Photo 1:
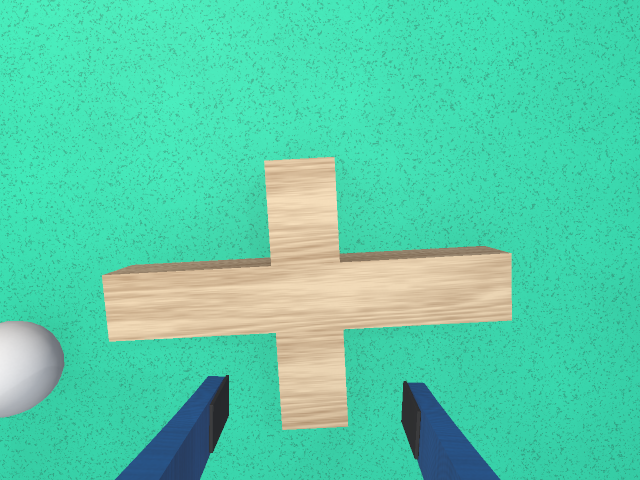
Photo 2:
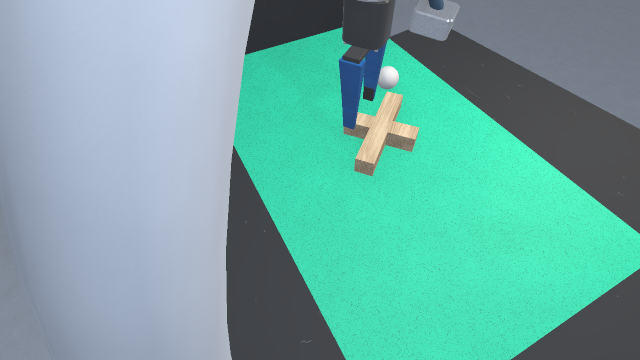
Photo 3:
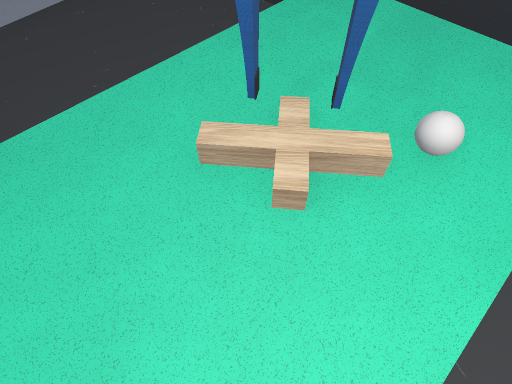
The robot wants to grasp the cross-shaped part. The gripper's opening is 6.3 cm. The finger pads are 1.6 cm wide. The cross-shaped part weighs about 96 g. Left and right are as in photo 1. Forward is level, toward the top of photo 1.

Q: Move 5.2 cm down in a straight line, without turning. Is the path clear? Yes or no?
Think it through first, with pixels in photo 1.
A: Path of the gripper's tip: (315, 398) to (317, 347)
Height above the table: 3.8 cm to -1.3 cm
After 3.8 cm, a finger hits the table at (386, 343).
Answer: No
